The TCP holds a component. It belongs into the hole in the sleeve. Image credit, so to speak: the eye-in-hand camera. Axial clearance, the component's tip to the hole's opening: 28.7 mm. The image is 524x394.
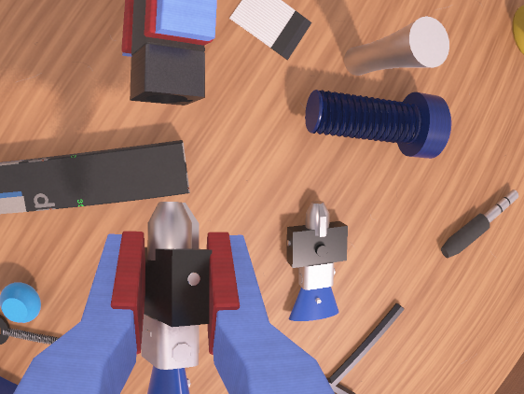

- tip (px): [170, 202]
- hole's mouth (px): [166, 98]
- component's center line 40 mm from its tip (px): [169, 352]
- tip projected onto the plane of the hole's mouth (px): [171, 94]
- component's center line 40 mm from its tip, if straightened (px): [168, 347]

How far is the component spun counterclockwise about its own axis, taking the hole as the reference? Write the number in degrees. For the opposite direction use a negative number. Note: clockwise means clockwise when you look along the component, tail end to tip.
1

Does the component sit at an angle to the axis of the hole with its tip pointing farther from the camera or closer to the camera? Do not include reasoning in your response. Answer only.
farther

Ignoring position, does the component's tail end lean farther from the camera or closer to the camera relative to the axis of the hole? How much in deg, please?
closer, 7°

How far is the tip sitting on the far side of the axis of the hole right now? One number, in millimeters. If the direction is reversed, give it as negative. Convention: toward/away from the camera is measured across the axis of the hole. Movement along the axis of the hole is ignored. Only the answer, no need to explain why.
-6.6

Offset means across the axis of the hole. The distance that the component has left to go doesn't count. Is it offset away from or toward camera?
Toward

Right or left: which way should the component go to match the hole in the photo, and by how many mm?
Left, 1.3 mm

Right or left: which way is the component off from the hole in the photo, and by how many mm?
Right, 1.3 mm
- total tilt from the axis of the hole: 7°
